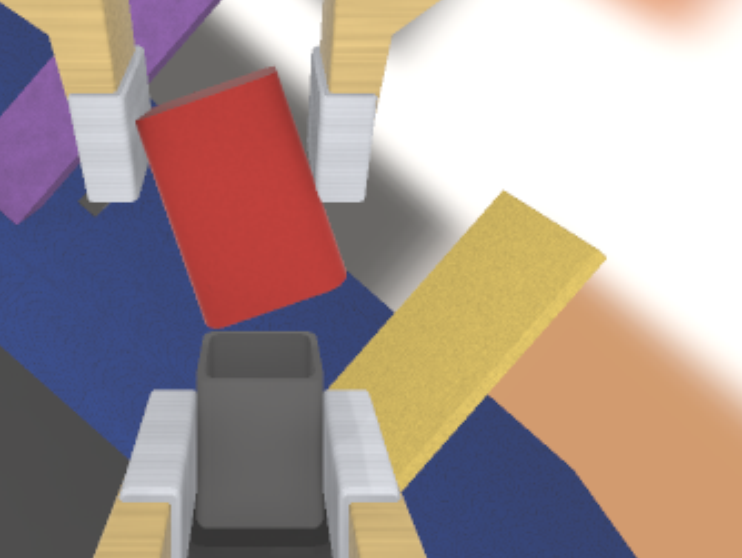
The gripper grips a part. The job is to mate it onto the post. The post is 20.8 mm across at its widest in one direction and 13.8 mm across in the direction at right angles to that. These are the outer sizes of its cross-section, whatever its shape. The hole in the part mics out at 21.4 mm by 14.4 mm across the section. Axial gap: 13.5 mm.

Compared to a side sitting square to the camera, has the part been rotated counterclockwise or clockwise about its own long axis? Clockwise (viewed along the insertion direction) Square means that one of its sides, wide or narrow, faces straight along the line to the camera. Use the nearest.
Clockwise
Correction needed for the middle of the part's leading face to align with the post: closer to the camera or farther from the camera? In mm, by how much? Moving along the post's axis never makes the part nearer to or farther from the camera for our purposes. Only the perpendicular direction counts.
2.2 mm farther
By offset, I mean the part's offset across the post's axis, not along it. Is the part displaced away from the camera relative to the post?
No
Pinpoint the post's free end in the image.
(259, 354)
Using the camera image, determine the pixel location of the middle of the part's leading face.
(275, 283)
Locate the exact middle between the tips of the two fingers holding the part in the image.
(228, 168)
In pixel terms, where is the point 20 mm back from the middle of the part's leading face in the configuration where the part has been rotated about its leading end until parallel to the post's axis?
(275, 165)
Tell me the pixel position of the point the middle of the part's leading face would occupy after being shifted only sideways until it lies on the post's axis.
(259, 276)
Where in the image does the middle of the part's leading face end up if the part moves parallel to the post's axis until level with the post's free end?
(275, 362)
